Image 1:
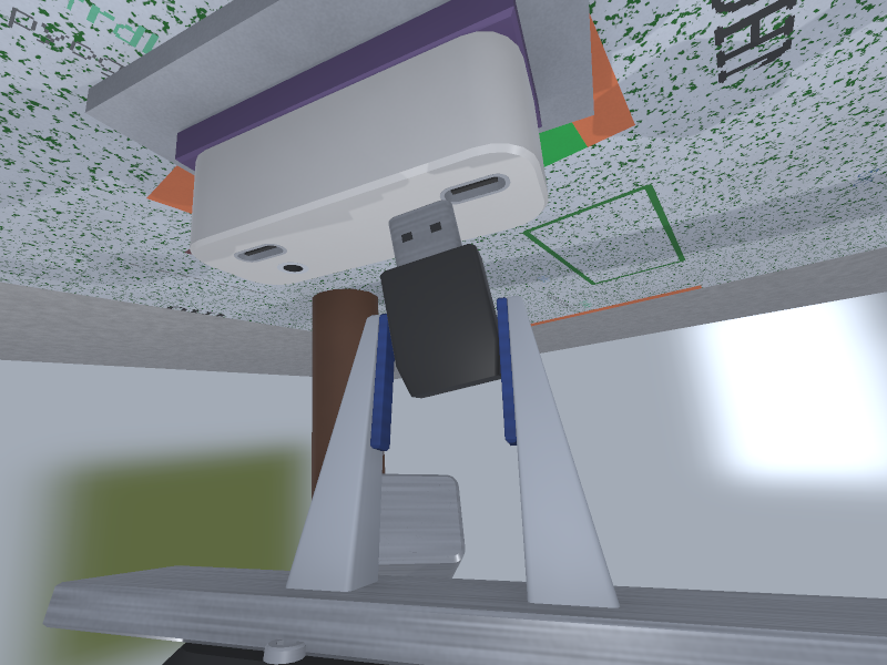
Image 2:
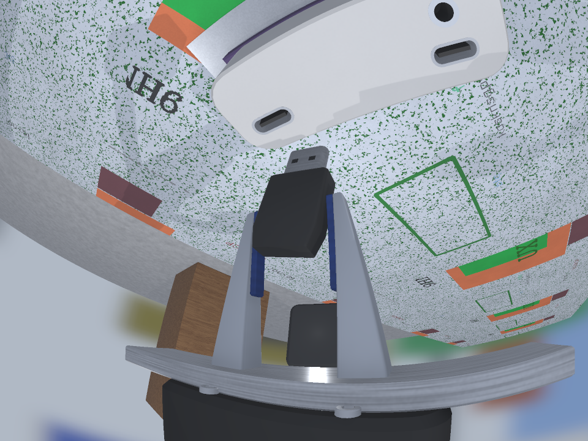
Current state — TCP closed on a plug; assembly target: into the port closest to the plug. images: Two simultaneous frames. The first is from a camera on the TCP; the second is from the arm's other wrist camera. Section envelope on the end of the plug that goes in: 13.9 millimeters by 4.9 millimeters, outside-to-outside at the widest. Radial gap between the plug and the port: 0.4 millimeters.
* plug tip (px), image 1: (420,213)
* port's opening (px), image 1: (474,189)
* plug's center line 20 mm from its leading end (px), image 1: (439,302)
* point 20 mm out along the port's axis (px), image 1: (483,270)
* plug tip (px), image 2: (309,152)
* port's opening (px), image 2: (272,121)
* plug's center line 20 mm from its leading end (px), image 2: (296,200)
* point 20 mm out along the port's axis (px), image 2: (261,158)
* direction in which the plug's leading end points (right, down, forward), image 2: [0.22, -0.84, 0.49]
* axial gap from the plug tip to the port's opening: 9.7 mm
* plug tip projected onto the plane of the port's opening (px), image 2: (311,135)
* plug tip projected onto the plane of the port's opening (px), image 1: (417,173)
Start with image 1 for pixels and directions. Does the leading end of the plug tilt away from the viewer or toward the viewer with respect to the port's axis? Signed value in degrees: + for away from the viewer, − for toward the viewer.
2
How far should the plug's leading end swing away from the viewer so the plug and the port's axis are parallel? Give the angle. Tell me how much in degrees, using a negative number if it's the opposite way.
-2
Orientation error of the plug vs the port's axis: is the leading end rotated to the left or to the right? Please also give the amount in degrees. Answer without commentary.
7 degrees left
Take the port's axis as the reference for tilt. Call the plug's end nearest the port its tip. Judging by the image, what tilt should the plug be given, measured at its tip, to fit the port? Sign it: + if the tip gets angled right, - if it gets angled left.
7°
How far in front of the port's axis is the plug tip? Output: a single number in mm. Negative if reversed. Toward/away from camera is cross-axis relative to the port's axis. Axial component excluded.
8.6
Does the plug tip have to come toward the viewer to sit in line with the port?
no
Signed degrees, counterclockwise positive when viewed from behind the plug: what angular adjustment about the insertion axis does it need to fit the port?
+6
